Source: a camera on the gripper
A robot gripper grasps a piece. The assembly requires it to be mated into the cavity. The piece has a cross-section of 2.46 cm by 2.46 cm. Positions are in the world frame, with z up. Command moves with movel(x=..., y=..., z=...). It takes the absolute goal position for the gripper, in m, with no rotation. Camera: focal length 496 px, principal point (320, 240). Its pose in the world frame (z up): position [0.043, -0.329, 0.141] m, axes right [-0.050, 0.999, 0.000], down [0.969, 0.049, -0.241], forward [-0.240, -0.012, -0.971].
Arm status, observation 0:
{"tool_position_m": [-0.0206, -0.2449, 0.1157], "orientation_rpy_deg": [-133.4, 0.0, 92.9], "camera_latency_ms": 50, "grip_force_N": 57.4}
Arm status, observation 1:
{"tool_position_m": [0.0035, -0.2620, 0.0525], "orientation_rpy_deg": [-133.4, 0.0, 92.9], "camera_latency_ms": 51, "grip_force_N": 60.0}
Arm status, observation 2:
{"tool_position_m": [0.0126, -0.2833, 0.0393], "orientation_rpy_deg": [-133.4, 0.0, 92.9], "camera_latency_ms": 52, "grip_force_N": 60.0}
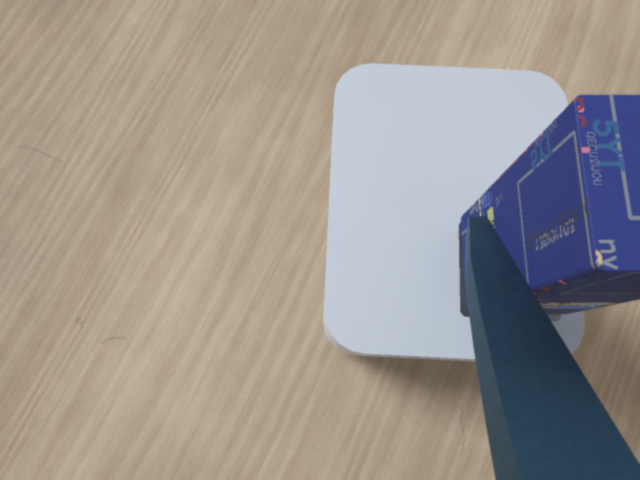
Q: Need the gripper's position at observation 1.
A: [0.0035, -0.2620, 0.0525]

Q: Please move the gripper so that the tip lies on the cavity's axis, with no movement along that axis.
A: movel(x=0.0128, y=-0.2820, z=0.0393)

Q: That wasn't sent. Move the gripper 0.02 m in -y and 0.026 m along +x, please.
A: movel(x=0.0386, y=-0.3033, z=0.0393)

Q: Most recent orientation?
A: [-133.4, 0.0, 92.9]
